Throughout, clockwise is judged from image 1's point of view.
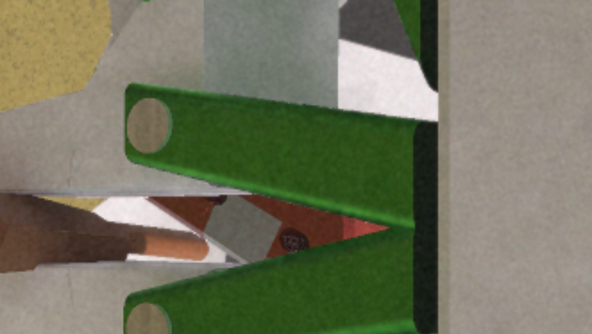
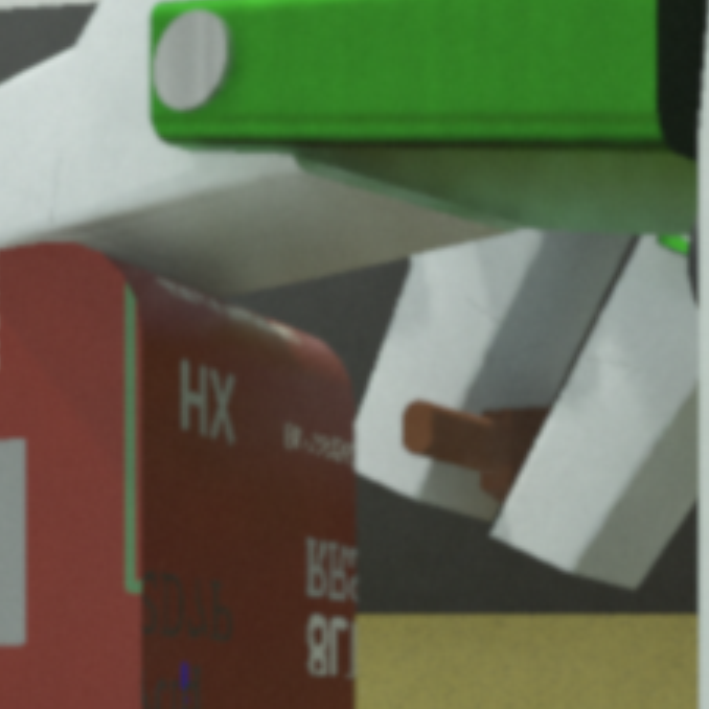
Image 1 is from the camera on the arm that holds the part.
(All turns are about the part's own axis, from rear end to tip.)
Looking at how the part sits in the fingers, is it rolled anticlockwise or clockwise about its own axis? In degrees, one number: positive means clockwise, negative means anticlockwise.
26.6
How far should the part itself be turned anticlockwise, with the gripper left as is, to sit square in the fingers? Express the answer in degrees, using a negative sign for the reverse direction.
26.6
